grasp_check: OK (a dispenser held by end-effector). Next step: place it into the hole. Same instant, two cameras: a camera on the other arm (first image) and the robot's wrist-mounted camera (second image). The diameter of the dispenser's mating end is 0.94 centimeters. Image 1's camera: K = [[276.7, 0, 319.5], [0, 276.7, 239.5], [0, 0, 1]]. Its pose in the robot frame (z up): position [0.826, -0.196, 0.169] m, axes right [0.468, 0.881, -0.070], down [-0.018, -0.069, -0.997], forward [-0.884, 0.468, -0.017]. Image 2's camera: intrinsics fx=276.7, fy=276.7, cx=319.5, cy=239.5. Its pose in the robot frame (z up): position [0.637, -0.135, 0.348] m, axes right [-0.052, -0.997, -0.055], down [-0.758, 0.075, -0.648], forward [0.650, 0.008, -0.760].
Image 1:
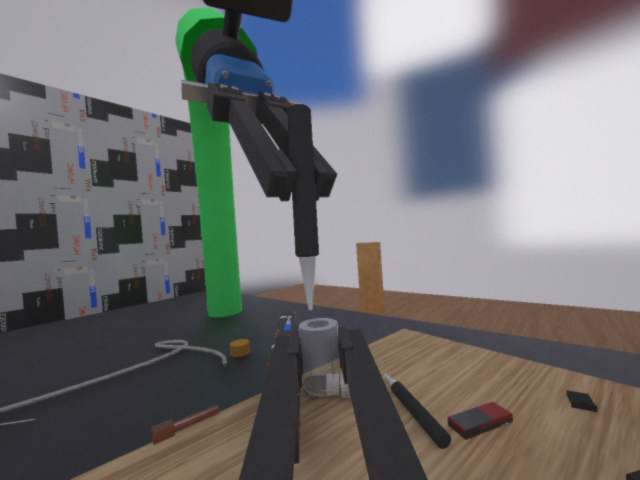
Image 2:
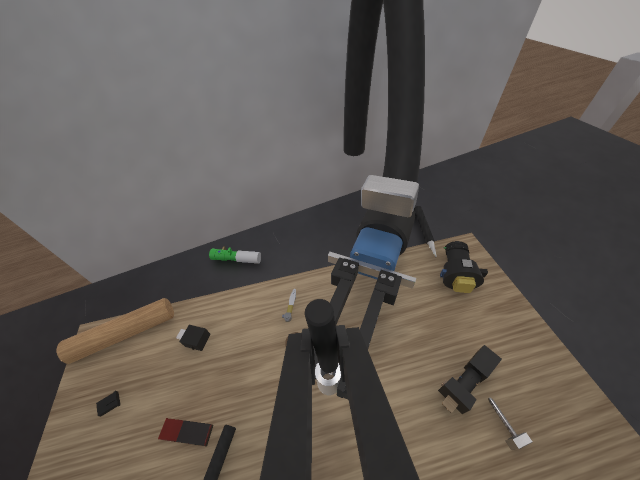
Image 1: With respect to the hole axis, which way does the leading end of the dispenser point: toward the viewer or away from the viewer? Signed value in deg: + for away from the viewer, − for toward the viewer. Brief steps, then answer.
If it were straight, the dispenser would be seen about 75° from end-on
It's seen about 77° from end-on
Its back end leans 77 - 75 = 2° away from the viewer, so its leading end points toward the viewer
Answer: -2
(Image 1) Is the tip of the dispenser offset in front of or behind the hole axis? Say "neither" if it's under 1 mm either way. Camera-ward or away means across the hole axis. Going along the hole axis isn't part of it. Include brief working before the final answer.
Image 1: leading end at [310, 309], hole at [318, 323]
Image 2: leading end at [331, 373], hole at [328, 371]
Let g be the gap along the axis, d the offset away from image 1's camera, and s the offset to the right in image 1
s ≈ -3.4 mm
In image 1 it looks 7.6 mm out along the axis: 0.95 g + 0.3 d = 7.6
In image 2 it looks -1.7 mm out along the axis: 0.26 g - 0.86 d + 0.43 s = -1.7
Solving: g = 7.2 mm, d = 2.5 mm
Answer: Behind
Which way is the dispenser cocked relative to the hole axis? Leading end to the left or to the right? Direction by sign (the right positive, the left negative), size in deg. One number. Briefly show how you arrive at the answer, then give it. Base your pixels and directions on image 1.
Leading end at [310, 309]
50 mm back along its center line: [305, 215]
If it were straight, that would be at [302, 215]
The difference has a component of 2.1 px to the right
At about 1.89 px/mm, that's 2.1 / 1.89 = 1.1 mm
Its back end leans asin(1.1 / 50) = 1° that way, so its leading end points to the left
Answer: -1
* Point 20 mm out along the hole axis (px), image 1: [315, 285]
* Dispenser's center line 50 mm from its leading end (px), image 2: [326, 352]
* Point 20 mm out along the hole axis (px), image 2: [327, 363]
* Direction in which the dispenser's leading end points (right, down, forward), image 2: [0.08, 0.63, 0.78]
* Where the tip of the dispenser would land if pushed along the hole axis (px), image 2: [331, 376]
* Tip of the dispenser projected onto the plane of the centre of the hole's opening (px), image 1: [311, 323]
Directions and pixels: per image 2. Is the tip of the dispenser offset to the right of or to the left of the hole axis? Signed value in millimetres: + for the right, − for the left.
2.3
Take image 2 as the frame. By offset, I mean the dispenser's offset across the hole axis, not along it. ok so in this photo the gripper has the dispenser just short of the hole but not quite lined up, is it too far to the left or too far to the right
too far to the right
